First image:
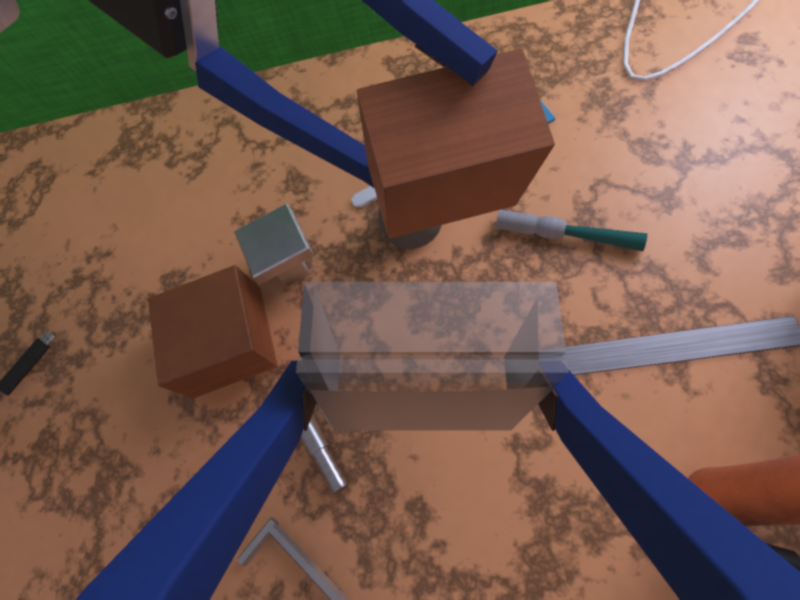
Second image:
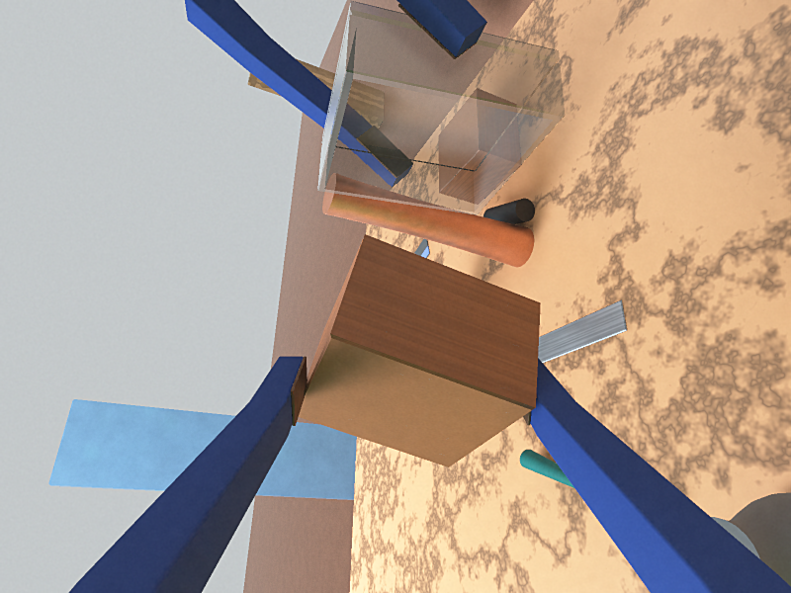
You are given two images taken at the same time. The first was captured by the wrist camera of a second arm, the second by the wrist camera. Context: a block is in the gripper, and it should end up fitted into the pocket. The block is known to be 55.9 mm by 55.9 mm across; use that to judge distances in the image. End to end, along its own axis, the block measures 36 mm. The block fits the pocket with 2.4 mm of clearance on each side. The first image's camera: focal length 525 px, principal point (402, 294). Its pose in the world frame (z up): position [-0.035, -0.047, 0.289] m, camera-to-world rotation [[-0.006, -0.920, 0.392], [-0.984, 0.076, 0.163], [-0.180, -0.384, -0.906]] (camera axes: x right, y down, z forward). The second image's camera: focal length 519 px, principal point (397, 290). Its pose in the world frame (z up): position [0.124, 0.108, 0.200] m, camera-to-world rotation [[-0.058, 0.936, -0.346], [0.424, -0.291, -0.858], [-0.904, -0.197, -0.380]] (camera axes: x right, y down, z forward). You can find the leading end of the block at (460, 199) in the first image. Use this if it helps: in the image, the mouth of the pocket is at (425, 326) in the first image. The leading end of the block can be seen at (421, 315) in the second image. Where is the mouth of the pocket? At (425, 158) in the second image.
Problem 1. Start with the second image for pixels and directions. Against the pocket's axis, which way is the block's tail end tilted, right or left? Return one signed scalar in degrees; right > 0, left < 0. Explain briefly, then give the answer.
Leading end at (421, 315)
30 mm back along its center line: (403, 395)
If it were straight, that would be at (420, 407)
The difference has a component of 16.3 px left
At about 3.27 px/mm, that's 16.3 / 3.27 = 5.0 mm
Its tail end leans asin(5.0 / 30) = 10° that way, so its leading end points right
So: -10
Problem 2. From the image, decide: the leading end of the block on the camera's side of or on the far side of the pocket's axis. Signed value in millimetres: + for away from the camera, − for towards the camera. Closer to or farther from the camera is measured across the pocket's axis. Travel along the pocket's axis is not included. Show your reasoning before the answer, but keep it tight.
The second image: leading end at (421, 315), pocket at (425, 158)
The first image: leading end at (460, 199), pocket at (425, 326)
Let g be the gap along the axis, d the offset away from the second image's camera, and s the offset to the right in the second image
s ≈ -0.8 mm
In the second image it looks 50.7 mm out along the axis: 0.83 g + 0.56 d = 50.7
In the first image it looks 13.9 mm across the axis (right is positive): 0.94 d - 0.34 s = 13.9
Solving: g = 51.3 mm, d = 14.5 mm
So: +14.5
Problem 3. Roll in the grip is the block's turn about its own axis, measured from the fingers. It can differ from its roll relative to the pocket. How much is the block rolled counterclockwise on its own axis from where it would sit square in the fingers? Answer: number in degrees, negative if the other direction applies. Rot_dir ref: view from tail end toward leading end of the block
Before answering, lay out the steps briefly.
Across its leading end, its midline runs from (344, 286) to (495, 343)
Square in the fingers, that would run from (342, 301) to (503, 330)
So it's rolled about 18° clockwise
So: -18
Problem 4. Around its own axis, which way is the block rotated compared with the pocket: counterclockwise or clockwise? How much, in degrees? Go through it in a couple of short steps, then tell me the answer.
Across its leading end, its midline runs from (344, 286) to (495, 343)
Matched to the pocket, that would run from (343, 288) to (496, 342)
So it's rolled about 2° clockwise
So: 2° clockwise
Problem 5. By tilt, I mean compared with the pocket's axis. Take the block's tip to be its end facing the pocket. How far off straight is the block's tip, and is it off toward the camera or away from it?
19°, away from the camera
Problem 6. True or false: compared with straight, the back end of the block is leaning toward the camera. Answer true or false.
true
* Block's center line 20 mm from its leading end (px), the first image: (445, 149)
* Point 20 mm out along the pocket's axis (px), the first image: (424, 270)
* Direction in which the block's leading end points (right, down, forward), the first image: [0.26, 0.95, -0.16]
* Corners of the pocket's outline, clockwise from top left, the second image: (353, 78), (553, 119), (474, 212), (324, 189)
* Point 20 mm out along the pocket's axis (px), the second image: (425, 211)
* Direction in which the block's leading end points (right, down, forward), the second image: [0.20, -0.77, 0.61]
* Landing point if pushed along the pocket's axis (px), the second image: (423, 181)
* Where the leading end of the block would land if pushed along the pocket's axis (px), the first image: (468, 330)
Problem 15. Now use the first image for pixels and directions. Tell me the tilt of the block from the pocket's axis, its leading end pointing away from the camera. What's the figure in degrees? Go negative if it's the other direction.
+17
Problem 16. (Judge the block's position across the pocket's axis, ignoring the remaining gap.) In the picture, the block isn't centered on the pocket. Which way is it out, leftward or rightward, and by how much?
Rightward, 13.7 mm
